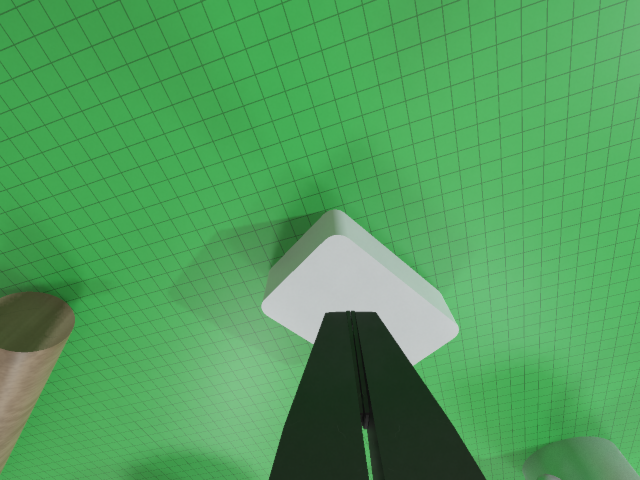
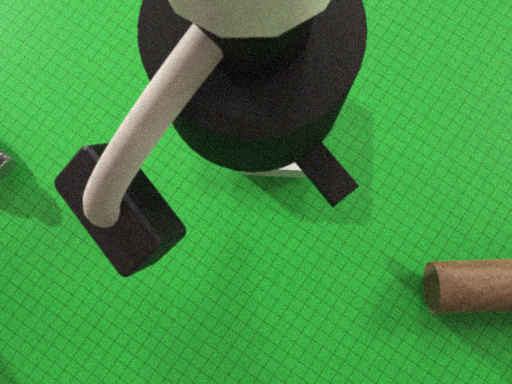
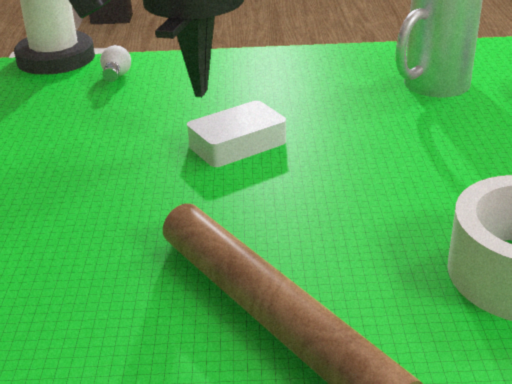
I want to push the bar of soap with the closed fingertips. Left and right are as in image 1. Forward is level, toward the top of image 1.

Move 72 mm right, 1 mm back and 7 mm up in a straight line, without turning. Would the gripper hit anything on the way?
No.
